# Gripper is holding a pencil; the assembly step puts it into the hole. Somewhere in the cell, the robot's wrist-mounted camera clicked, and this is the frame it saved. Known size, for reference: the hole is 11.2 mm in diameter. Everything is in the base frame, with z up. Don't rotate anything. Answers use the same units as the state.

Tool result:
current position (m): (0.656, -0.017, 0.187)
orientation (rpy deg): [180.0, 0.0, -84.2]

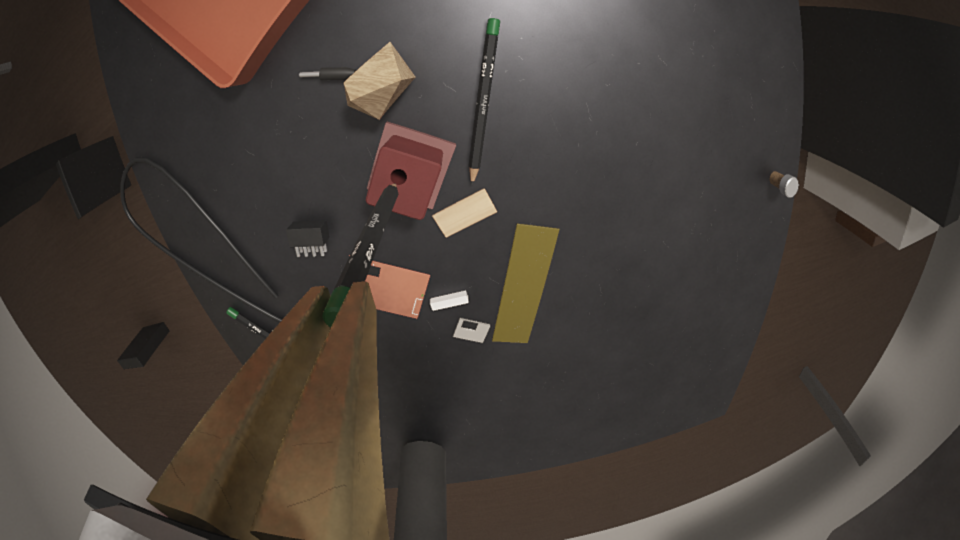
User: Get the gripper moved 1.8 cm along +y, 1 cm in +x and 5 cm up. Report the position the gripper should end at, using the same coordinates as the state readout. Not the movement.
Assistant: (0.666, 0.001, 0.237)
